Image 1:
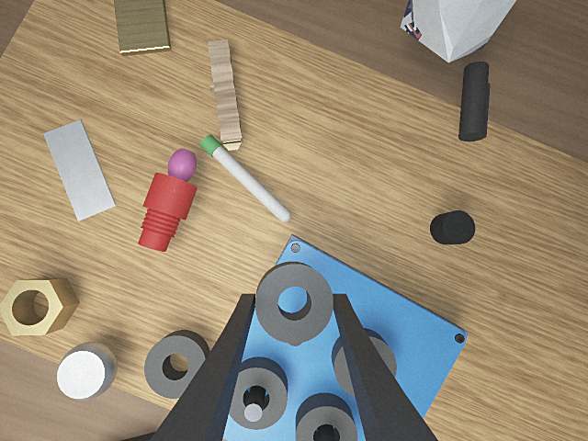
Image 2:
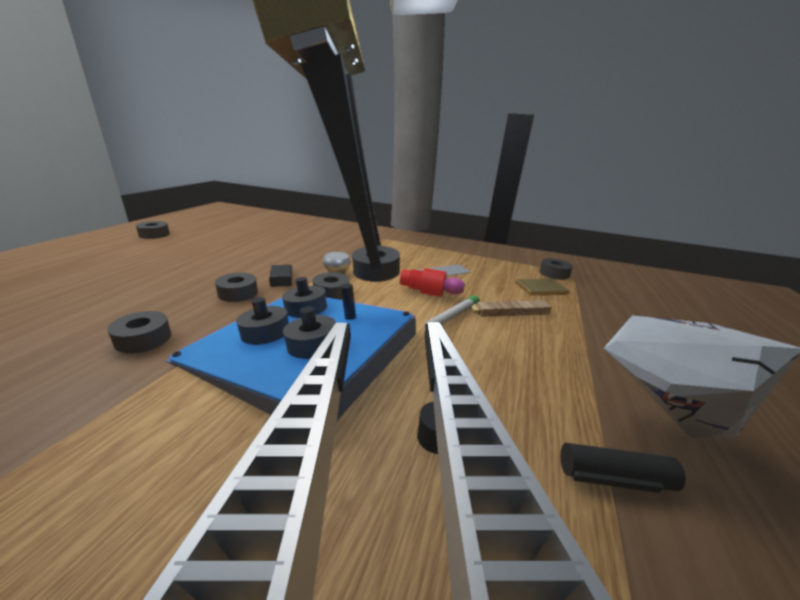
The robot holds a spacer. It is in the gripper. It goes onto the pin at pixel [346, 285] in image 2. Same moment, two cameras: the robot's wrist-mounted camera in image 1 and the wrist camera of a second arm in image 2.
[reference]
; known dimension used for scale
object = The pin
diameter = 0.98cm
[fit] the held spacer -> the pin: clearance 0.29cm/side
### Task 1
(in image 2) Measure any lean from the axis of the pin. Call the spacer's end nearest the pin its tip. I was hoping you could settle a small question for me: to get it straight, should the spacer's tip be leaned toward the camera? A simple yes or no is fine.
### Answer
Yes

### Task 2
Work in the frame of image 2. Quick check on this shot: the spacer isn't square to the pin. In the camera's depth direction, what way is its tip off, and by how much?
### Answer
Away from the camera, 6°

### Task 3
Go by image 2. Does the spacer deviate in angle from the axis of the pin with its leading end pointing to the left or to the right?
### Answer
Left

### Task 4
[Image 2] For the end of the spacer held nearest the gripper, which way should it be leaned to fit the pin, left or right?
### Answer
left
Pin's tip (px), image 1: (295, 337)
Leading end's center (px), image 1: (291, 297)
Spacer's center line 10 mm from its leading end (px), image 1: (293, 301)
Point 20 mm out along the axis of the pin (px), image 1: (295, 353)
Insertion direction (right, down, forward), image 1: [0.00, -0.01, 1.00]
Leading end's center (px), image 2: (376, 271)
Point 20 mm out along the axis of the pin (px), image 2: (343, 261)
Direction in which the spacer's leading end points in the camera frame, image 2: [0.00, 0.87, 0.50]
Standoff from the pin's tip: 9.5 mm
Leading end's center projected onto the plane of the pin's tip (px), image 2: (377, 283)
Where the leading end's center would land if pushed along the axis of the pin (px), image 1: (291, 292)

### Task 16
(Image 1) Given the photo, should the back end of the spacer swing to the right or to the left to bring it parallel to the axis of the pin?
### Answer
Left

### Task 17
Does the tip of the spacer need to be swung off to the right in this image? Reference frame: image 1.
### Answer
Yes.
